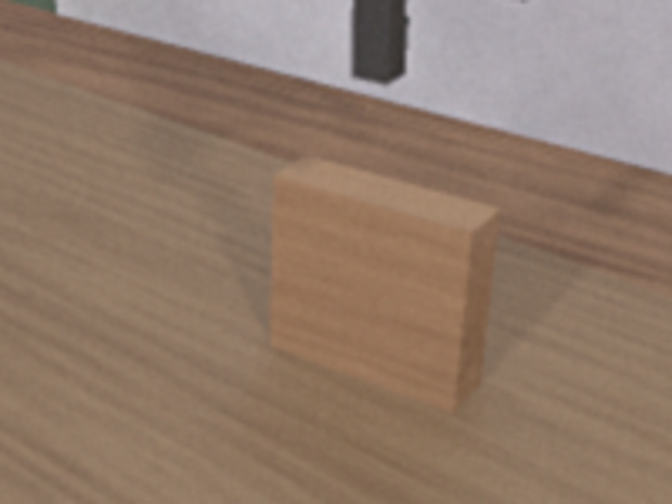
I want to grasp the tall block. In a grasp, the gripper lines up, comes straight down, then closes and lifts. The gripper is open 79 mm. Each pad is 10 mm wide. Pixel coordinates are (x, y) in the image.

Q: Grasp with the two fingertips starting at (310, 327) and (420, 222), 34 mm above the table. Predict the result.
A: It's held firmly, and lifts cleanly.
